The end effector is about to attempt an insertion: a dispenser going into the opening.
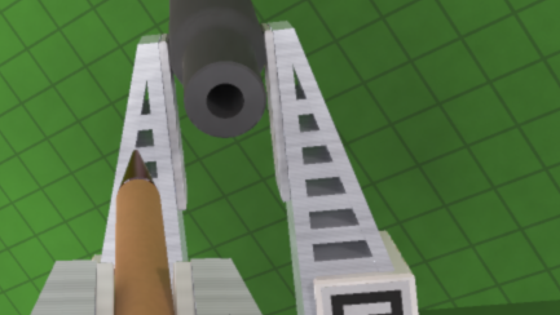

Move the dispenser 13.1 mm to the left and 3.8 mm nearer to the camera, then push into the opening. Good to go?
Not yet. That move goes the wrong way. Tilt the dispenser's rear end 4° to the left and 6° further from the camera, pivoting on its leading end. Shift the dispenser 13.1 mm to the right and 3.8 mm nearer to the camera. Then slide it straight in.
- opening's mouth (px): [225, 101]
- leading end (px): [135, 153]
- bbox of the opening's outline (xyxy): [206, 83, 244, 118]
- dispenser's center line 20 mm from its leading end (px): [138, 212]
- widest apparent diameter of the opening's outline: 38 px
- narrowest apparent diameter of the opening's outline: 35 px
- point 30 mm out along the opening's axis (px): [241, 202]
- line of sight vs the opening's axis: 23°
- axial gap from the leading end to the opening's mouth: 9.1 mm
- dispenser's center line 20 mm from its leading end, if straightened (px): [128, 229]
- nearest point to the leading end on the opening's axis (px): [229, 126]
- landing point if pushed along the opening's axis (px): [138, 126]
